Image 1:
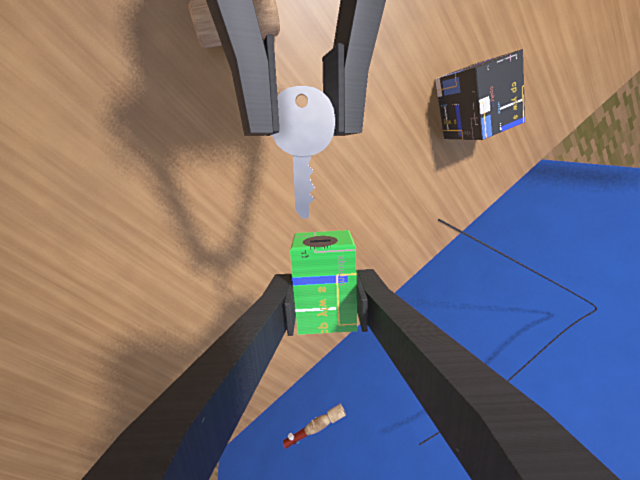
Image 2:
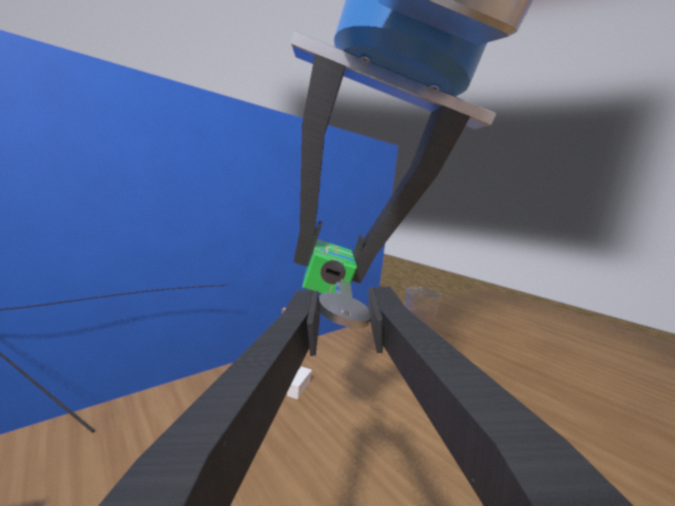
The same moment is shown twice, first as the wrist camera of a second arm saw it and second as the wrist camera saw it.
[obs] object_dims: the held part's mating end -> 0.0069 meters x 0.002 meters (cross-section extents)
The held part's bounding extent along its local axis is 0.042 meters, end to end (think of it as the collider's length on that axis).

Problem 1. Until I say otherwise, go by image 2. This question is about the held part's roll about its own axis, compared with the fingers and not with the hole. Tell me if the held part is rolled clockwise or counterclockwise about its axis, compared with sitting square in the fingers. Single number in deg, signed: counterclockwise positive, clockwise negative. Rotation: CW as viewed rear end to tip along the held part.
-21
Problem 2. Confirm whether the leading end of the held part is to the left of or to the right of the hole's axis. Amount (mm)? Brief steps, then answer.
Tip at (342, 281), hole at (333, 272)
Gap along the axis ≈ 8.9 mm
Pushed straight in, it lands at (341, 275)
Its miss has a component of 8.3 px right
Scale that way ≈ 1.98 px/mm
Offset = 8.3 / 1.98 = 4.2 mm
Answer: Right, 4.2 mm
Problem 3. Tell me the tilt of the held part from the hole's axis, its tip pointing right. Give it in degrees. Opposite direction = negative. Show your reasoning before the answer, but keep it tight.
Tip at (342, 281)
30 mm back along its center line: (344, 307)
If it were straight, that would be at (347, 308)
The difference has a component of 2.8 px left
At about 2.63 px/mm, that's 2.8 / 2.63 = 1.1 mm
Its rear end leans asin(1.1 / 30) = 2° that way, so its tip points right
Answer: 2
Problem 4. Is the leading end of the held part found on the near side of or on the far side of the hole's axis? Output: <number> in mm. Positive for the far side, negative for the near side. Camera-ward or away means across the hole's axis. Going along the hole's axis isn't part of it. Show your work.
Image 2: tip at (342, 281), hole at (333, 272)
Image 1: tip at (305, 218), hole at (320, 241)
Let g be the gap along the axis, d the offset away from image 2's camera, and s the offset to the right in image 2
s ≈ 4.2 mm
In image 2 it looks 4.6 mm out along the axis: 0.32 g + 0.95 d - 0.04 s = 4.6
In image 1 it looks 8.5 mm out along the axis: 0.95 g + 0.28 d - 0.13 s = 8.5
Solving: g = 8.9 mm, d = 2.0 mm
Answer: 2.0
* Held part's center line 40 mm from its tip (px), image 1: (301, 92)
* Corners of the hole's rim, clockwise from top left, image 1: (309, 240), (330, 239), (330, 241), (309, 242)
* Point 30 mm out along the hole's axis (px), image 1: (315, 155)
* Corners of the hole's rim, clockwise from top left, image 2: (326, 267), (340, 272), (339, 276), (325, 272)
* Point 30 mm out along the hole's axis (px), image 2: (334, 295)
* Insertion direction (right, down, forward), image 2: [-0.04, -0.26, 0.97]
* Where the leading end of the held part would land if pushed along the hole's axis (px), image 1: (307, 241)
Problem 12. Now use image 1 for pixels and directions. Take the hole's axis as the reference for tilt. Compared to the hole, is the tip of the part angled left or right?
Left.
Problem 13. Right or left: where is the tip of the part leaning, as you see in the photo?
left
